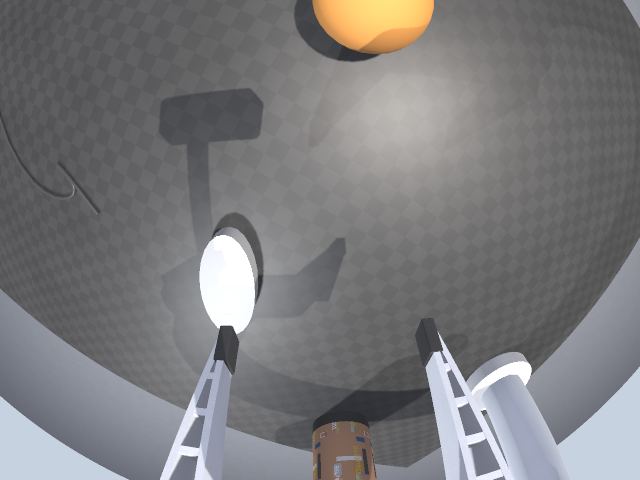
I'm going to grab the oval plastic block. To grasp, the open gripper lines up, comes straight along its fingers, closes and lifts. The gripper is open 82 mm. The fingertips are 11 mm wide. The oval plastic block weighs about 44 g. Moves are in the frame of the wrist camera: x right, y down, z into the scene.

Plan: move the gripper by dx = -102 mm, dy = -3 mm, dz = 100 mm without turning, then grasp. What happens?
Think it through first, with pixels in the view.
Open fingertips: [155, 285] and [246, 286]
Their height above the table: 7 mm
Way in: a finger hits the oval plastic block at [252, 302].
Answer: A finger hits the oval plastic block on the way in.
